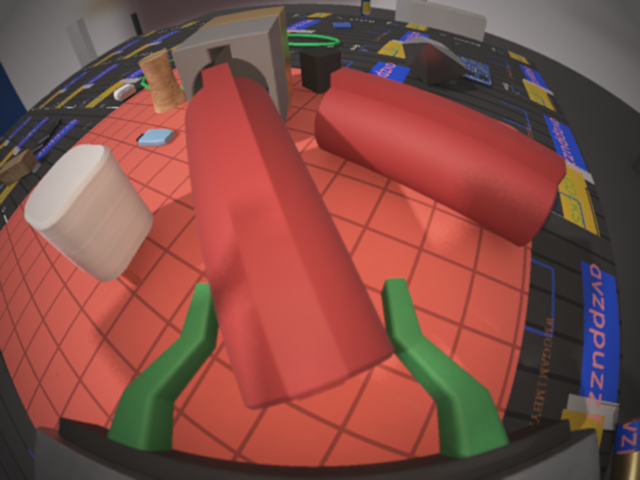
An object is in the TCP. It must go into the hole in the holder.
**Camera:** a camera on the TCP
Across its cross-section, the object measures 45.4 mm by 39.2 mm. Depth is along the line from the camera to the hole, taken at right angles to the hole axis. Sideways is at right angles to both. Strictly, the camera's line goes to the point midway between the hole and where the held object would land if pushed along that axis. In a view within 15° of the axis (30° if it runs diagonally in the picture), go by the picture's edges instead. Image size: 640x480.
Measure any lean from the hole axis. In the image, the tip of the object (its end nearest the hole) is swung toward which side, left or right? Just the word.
left
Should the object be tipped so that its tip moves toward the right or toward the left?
Its tip should move toward the right.
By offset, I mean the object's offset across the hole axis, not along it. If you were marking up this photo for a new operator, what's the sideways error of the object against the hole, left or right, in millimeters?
Right, 3.9 mm
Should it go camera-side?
No.
